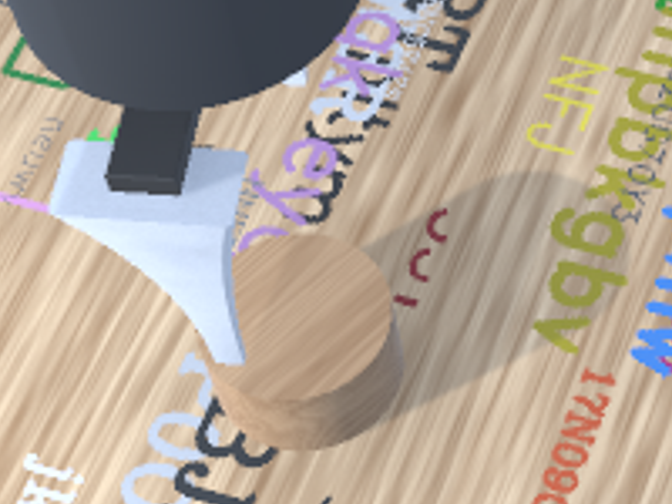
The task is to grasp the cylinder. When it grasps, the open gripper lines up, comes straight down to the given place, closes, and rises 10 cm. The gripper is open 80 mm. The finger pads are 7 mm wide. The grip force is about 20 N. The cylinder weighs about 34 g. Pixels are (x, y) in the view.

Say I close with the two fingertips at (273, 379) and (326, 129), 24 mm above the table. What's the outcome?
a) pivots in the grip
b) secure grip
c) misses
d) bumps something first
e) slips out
d
